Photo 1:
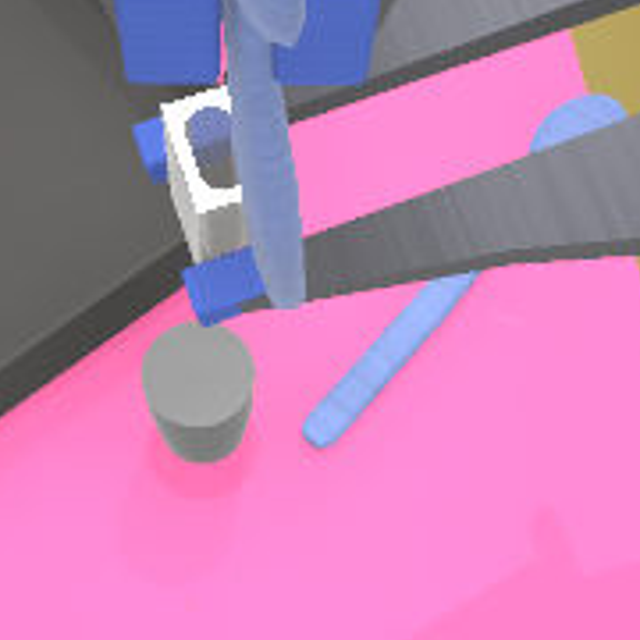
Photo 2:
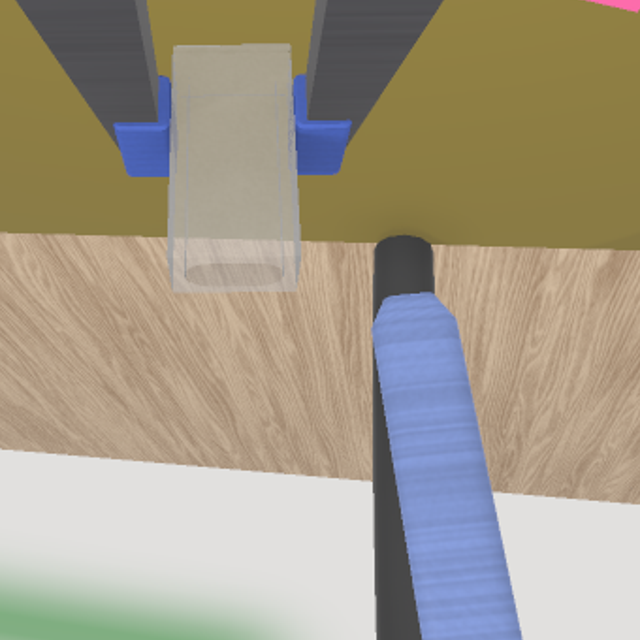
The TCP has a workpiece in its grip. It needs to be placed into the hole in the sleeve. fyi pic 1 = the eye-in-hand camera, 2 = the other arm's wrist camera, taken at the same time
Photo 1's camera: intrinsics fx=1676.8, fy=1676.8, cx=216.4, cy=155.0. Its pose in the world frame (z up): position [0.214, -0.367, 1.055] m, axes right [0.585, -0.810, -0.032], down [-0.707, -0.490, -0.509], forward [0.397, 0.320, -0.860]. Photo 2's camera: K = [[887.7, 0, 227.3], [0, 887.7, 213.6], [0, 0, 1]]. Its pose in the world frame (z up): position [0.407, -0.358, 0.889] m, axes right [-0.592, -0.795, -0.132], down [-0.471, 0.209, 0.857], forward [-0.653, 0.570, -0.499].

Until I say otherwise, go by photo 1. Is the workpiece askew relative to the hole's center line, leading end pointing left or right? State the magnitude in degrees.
Right, 2.6°
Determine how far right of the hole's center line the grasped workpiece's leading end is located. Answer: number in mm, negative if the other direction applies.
9.5
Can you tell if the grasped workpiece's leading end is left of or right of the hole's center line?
Right
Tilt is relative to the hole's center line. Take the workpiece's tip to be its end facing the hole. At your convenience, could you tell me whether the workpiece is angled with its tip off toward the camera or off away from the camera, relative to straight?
Away
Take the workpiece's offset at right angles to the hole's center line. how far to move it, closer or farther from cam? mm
farther, 22.8 mm
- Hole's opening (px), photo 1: [216, 147]
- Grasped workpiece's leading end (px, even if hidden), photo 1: [279, 278]
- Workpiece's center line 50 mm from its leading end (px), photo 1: [268, 187]
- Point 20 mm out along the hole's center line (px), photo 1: [214, 93]
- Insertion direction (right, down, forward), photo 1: [0.02, 0.38, 0.92]
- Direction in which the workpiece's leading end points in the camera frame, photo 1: [0.06, 0.28, 0.96]
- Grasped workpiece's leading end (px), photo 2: [408, 297]
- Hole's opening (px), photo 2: [234, 275]
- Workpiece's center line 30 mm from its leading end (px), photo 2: [449, 520]
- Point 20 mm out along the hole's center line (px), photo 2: [235, 410]
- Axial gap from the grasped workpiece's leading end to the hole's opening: 4.6 mm
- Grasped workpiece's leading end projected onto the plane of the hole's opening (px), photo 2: [405, 268]
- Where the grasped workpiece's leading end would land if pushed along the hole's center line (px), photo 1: [279, 287]
